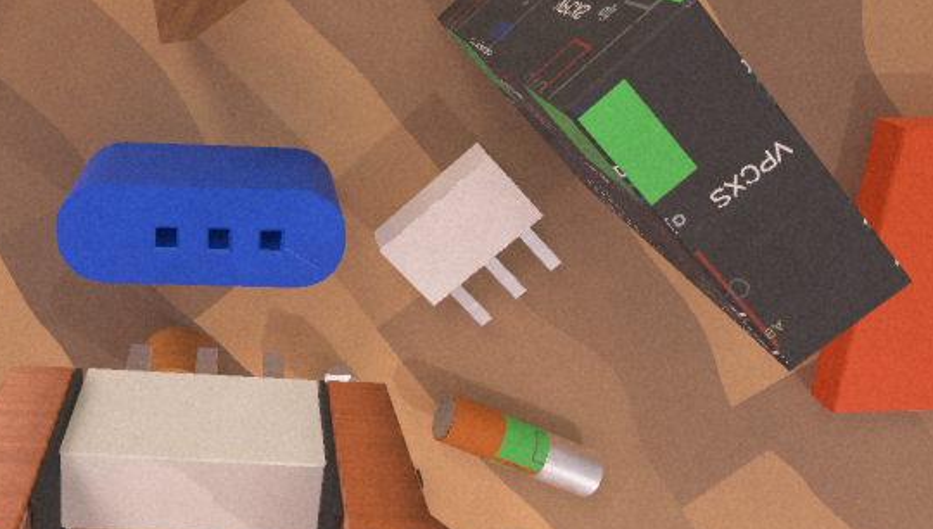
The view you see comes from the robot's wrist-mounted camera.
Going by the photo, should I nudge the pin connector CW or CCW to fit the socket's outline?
Nudge it 2.0° CCW.
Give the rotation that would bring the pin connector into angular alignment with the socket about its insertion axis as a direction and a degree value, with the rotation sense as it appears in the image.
anticlockwise 2.0 deg
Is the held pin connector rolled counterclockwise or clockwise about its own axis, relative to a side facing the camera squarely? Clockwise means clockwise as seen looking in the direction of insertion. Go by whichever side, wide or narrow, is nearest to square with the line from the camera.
Counterclockwise
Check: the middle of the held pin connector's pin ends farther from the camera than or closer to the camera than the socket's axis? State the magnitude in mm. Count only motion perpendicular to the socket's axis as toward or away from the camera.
5 mm farther
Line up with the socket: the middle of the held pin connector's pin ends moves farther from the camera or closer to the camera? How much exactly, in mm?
5 mm closer
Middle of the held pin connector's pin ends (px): (207, 356)
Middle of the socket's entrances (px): (218, 240)
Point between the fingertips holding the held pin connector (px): (199, 428)
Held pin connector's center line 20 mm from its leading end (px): (200, 419)
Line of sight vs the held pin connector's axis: 30.5°
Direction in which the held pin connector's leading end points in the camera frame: [-0.04, -0.36, 0.93]
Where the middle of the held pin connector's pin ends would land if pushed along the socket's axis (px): (217, 259)
